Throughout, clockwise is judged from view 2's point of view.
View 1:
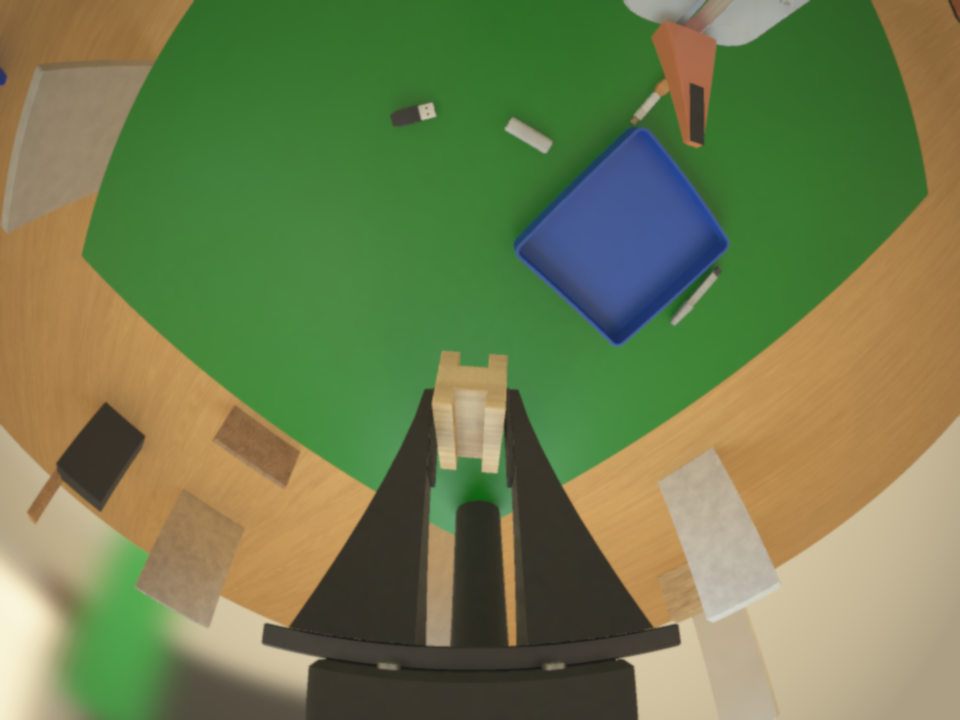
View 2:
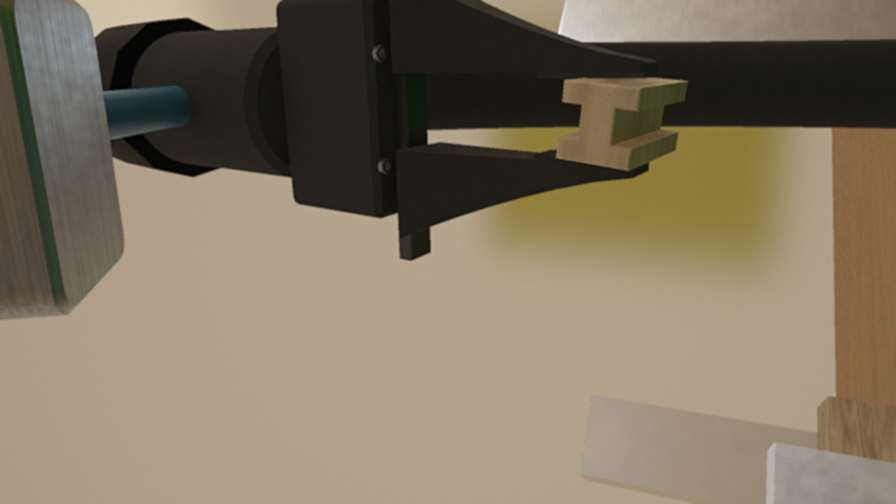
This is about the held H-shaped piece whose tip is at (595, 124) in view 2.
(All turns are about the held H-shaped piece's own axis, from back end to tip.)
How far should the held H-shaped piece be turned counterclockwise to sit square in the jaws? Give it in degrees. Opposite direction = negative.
+5

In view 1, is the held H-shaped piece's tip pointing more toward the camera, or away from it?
Toward
